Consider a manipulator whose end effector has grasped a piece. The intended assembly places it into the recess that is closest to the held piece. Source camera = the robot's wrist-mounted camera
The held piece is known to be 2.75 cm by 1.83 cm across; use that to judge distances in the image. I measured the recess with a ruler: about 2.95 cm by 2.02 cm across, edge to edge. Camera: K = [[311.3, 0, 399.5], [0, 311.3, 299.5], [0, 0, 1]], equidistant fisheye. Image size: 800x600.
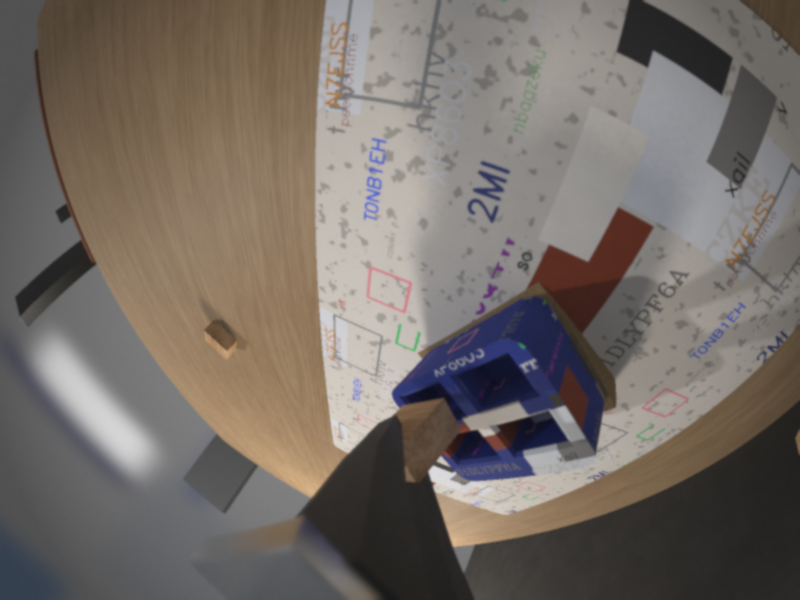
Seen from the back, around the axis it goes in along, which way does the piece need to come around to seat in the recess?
Counterclockwise
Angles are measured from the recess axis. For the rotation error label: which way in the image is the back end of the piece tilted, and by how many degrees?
Left, 3°
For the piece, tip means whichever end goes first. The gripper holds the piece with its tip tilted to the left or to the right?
The tip is tilted to the right.
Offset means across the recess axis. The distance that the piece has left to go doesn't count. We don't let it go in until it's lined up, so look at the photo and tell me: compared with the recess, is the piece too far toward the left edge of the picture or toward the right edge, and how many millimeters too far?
Toward the right edge, 3.1 mm
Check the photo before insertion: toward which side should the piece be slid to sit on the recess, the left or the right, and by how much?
The left, 3.1 mm
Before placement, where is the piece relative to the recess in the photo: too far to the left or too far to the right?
It's too far to the right.
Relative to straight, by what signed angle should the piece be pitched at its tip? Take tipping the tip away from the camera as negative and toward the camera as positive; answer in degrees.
+6°
